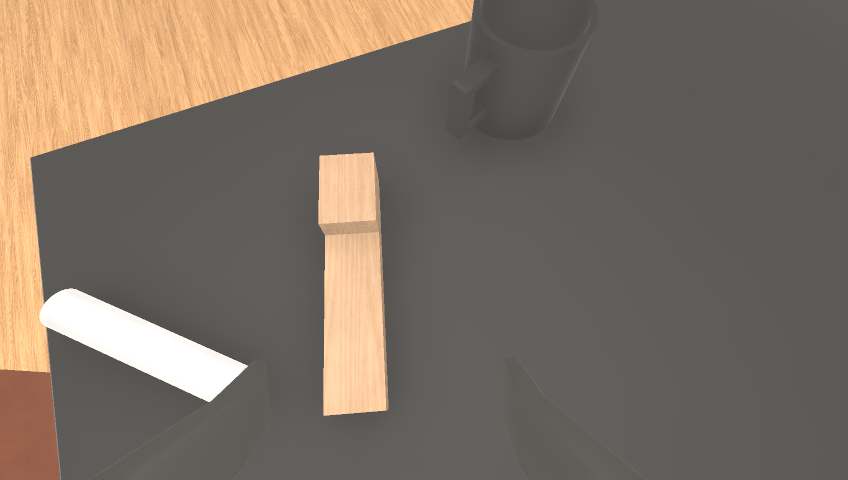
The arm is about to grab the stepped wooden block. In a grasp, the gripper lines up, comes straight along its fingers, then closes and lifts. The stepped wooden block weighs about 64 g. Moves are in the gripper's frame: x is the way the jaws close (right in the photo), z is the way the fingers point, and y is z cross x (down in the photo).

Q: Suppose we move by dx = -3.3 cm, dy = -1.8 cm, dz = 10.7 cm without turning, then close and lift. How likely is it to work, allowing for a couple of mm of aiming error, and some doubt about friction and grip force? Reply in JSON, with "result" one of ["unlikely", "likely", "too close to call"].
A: {"result": "unlikely"}

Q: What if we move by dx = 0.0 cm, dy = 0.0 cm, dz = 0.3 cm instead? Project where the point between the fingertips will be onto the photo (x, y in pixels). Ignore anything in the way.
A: (387, 386)

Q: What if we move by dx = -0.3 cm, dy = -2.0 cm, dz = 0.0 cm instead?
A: (376, 329)

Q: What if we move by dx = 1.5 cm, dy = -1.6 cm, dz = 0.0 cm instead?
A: (434, 342)

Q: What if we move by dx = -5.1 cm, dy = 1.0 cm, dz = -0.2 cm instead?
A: (217, 428)

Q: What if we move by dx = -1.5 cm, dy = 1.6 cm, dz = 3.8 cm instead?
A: (357, 379)

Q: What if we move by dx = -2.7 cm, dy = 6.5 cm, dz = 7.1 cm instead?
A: (346, 439)
